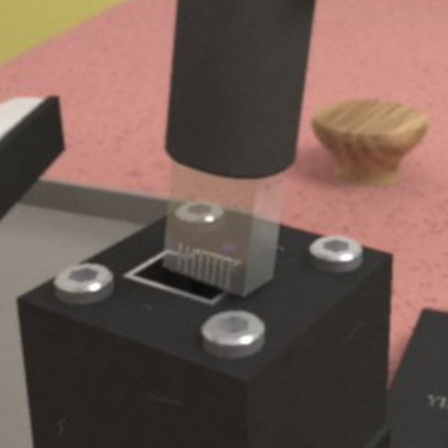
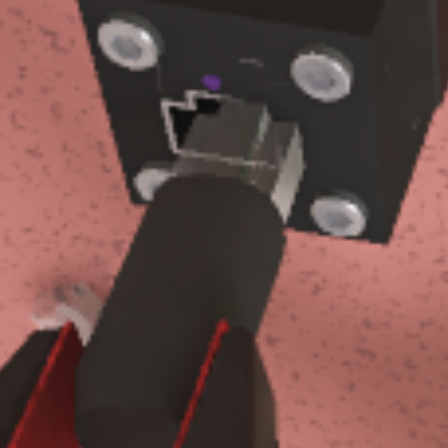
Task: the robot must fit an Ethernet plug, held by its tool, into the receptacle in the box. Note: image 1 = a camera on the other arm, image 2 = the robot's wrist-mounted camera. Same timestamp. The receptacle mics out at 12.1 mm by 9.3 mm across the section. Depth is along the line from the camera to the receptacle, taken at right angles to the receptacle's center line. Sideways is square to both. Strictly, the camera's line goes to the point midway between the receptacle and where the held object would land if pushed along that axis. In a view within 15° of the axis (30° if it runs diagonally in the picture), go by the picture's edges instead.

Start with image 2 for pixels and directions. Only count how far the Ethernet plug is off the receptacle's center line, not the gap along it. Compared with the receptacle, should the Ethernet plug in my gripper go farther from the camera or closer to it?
It should go farther from the camera.
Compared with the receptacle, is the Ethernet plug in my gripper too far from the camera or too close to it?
It's too close to the camera.
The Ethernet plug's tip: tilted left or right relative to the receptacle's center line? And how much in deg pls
left, 2 degrees
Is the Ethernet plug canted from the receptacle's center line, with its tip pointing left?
yes
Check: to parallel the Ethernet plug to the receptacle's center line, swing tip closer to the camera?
yes
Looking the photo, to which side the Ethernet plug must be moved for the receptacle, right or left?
Left
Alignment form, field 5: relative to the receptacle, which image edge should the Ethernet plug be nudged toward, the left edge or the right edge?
Left edge
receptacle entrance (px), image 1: (188, 275)
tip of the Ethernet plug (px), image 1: (217, 273)
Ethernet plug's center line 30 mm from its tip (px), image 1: (244, 31)
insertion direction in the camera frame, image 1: [-0.02, 0.94, 0.35]
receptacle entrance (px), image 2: (223, 135)
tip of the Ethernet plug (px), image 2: (251, 140)
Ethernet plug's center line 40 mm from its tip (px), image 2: (159, 380)
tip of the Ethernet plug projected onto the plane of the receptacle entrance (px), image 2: (254, 135)
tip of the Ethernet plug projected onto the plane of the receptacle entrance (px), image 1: (217, 280)
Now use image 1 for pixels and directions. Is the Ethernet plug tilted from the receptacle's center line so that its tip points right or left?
left
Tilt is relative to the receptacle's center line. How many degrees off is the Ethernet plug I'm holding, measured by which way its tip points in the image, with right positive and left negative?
-7°
